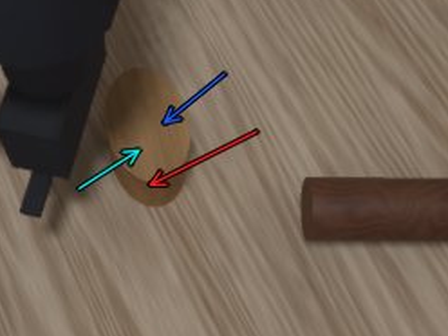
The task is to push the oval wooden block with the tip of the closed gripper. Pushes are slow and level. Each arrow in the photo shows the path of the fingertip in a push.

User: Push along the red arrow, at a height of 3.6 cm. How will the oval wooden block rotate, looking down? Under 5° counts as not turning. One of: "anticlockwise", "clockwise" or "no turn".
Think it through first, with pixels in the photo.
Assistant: The push goes from [256, 131] to [150, 184].
In the photo, it goes mostly left.
The center of mass is at [147, 138]. Projected to the push's height, it's at [147, 129].
The push's line passes below the center of mass.
Pushing left, below the center of mass, turns it clockwise.
Answer: clockwise
